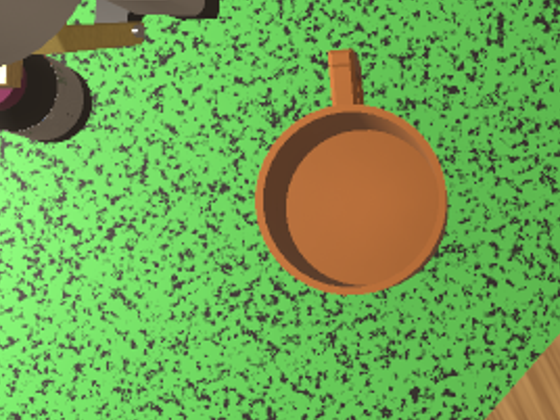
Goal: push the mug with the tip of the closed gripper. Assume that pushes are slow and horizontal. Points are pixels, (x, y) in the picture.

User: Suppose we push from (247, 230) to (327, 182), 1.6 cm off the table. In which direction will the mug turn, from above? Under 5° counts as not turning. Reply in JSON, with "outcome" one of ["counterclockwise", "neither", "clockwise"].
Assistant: {"outcome": "clockwise"}
